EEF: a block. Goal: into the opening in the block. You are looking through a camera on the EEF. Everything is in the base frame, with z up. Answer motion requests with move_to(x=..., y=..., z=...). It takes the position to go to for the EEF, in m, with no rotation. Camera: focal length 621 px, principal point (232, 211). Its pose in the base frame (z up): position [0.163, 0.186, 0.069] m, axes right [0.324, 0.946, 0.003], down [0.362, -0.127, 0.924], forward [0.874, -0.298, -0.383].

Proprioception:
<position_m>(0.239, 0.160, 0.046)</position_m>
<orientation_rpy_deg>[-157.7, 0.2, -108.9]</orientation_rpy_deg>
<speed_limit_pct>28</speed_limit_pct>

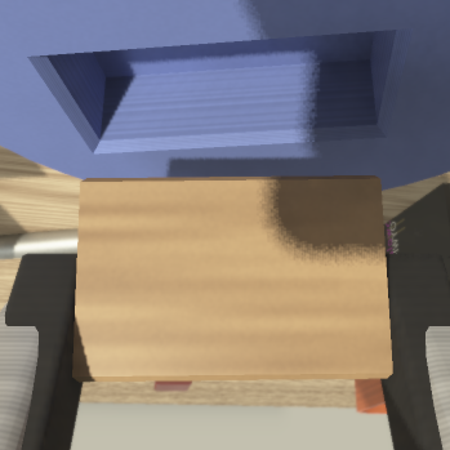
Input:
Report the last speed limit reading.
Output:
28%
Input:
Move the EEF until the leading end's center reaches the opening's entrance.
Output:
move_to(x=0.235, y=0.161, z=0.034)
